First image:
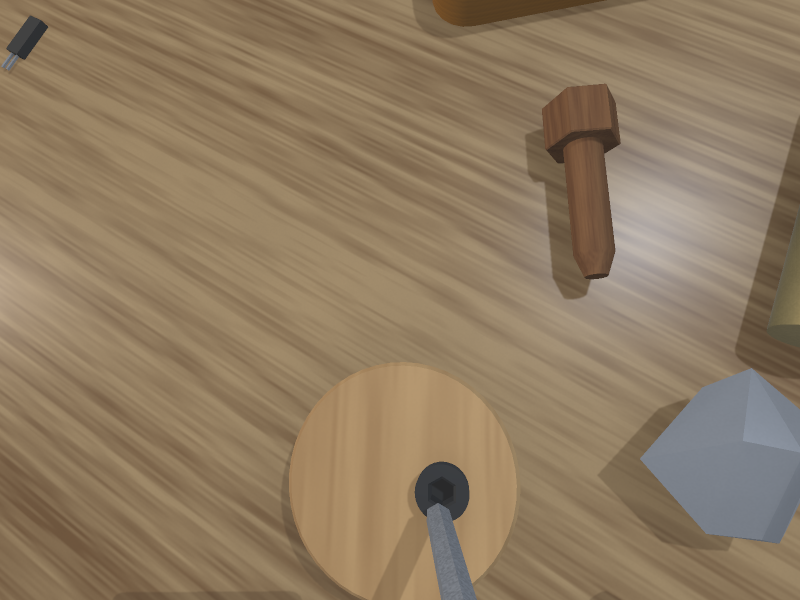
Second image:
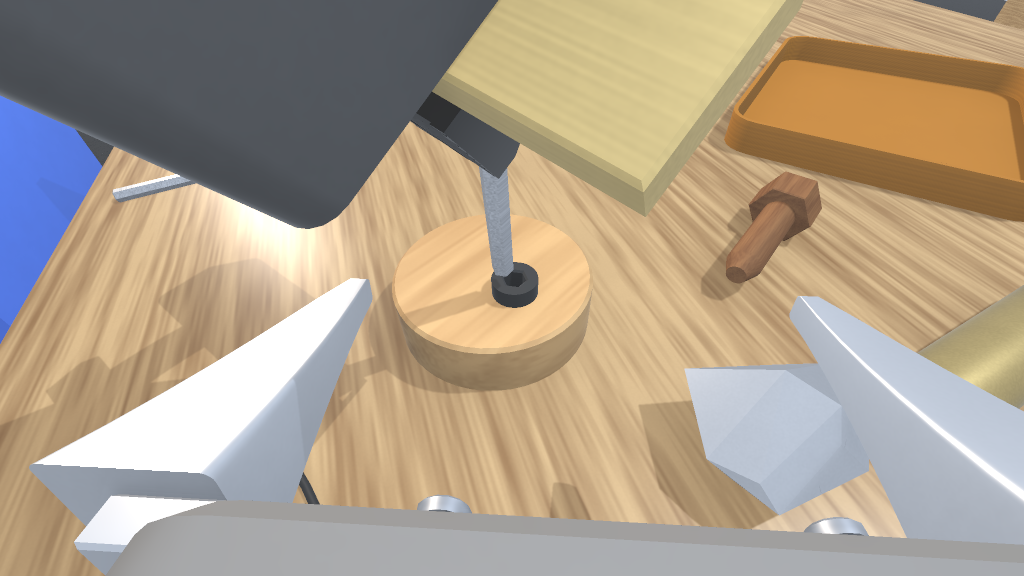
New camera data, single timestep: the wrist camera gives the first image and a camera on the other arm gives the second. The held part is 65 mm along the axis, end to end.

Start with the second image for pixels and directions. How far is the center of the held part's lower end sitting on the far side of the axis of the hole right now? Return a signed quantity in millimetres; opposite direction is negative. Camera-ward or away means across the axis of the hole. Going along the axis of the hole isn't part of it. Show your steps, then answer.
Tip at [502, 268], hole at [514, 277]
Gap along the axis ≈ 7.2 mm
Pushed straight in, it lands at [503, 283]
Its miss has a component of 5.4 px to the near side
Scale that way ≈ 1.96 px/mm
Offset = 5.4 / 1.96 = 2.8 mm
Answer: -2.8

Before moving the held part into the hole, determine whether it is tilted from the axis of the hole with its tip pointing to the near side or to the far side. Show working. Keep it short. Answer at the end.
If it were straight, the held part would be seen about 47° from end-on
It's seen about 33° from end-on
Its back end leans 47 - 33 = 14° to the near side, so its tip points to the far side
Answer: Far side

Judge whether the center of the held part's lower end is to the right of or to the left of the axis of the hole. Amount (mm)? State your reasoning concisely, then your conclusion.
Tip at [502, 268], hole at [514, 277]
Gap along the axis ≈ 7.2 mm
Pushed straight in, it lands at [503, 283]
Its miss has a component of 11.2 px left
Scale that way ≈ 2.82 px/mm
Offset = 11.2 / 2.82 = 4.0 mm
Answer: 4.0 mm left
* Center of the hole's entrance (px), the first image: [441, 493]
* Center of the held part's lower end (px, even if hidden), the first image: [437, 515]
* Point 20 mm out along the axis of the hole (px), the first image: [439, 507]
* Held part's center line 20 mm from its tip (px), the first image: [446, 550]
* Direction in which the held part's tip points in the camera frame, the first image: [-0.03, 0.02, 1.00]
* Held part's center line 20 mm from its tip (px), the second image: [499, 232]
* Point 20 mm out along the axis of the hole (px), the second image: [513, 233]
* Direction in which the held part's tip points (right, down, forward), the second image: [0.04, 0.51, 0.86]
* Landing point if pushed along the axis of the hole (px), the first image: [438, 509]

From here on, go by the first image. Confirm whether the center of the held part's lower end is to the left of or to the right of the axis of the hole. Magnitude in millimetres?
1.1 mm left
